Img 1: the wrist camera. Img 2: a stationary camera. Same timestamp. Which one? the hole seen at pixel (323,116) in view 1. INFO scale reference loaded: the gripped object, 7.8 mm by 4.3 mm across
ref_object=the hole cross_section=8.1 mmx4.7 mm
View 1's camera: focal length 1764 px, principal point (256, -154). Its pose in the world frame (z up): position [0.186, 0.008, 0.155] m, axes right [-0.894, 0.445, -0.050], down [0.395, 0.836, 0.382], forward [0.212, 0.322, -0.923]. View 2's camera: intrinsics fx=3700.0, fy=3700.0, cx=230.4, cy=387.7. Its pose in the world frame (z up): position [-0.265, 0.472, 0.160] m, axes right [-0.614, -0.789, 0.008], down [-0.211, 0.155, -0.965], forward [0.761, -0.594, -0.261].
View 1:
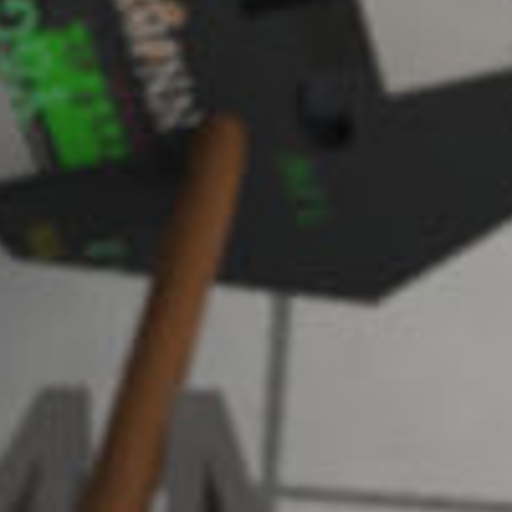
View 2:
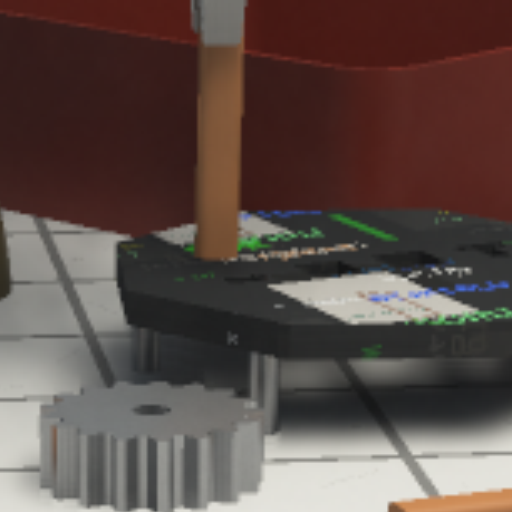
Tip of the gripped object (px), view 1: (219, 150)
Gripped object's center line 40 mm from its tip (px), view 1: (141, 426)
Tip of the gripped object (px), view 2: (216, 256)
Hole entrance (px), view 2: (244, 277)
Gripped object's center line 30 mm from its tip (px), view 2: (220, 86)
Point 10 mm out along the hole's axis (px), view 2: (245, 221)
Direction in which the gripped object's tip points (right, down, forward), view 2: [-0.03, 0.98, 0.18]
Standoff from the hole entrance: 1.6 mm
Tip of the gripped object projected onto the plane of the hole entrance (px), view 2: (216, 265)
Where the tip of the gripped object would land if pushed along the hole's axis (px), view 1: (221, 141)
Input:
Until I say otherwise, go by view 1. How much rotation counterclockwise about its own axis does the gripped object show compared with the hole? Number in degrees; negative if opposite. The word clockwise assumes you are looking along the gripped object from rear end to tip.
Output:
-17
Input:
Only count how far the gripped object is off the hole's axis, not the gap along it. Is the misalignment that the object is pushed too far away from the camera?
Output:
Yes
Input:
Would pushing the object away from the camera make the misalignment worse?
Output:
Yes
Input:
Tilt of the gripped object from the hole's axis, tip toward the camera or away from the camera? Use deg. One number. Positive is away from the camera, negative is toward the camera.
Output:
+2
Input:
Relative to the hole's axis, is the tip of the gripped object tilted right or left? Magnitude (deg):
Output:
Right, 5°
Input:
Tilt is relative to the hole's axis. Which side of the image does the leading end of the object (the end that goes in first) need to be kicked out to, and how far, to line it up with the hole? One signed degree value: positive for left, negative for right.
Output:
5°
